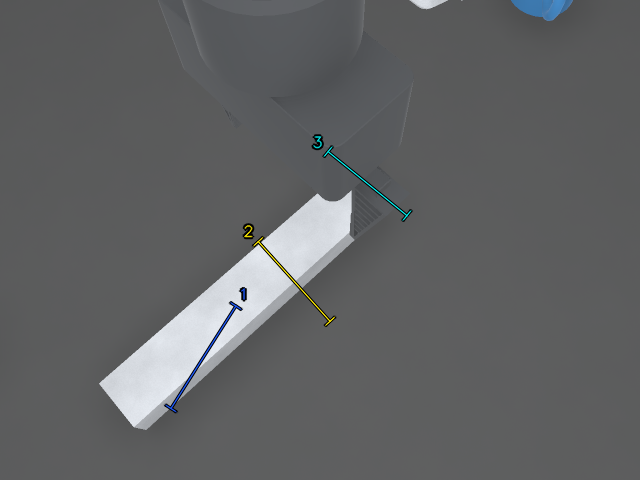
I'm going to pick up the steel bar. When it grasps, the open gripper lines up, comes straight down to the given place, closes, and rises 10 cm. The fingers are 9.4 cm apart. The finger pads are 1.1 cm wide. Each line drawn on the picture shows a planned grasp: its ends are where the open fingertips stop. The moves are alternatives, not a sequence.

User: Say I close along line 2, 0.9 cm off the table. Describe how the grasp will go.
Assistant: It swings in the fingers, since they grip too far from its center of mass.

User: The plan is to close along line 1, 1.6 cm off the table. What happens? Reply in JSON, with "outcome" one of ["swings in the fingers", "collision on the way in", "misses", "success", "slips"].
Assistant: {"outcome": "collision on the way in"}
